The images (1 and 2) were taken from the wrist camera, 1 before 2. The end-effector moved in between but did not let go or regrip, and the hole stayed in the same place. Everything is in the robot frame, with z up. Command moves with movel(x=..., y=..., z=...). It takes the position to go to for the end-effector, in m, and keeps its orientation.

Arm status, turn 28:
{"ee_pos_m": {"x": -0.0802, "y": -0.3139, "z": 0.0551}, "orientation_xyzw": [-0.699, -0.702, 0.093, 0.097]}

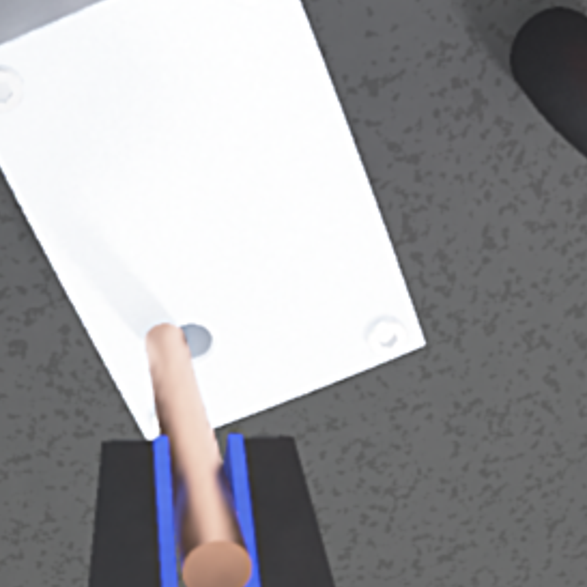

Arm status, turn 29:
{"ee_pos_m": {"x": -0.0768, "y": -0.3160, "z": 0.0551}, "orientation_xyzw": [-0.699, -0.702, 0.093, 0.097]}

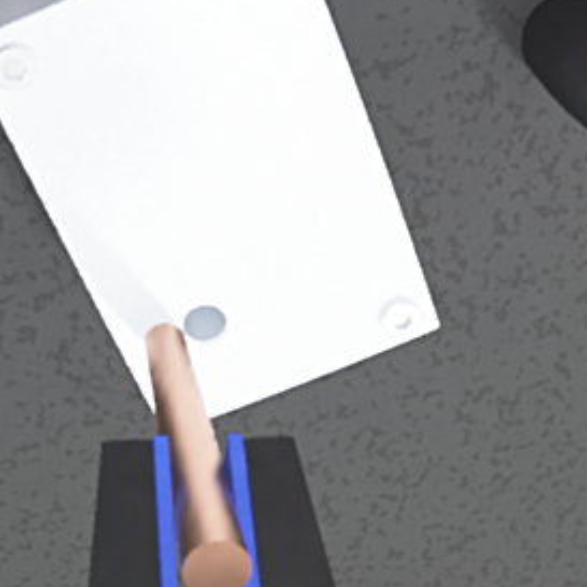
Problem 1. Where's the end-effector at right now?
{"x": -0.0768, "y": -0.3160, "z": 0.0551}

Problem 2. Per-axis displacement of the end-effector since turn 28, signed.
{"x": 0.0034, "y": -0.0021, "z": 0.0000}

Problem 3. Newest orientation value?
[-0.699, -0.702, 0.093, 0.097]
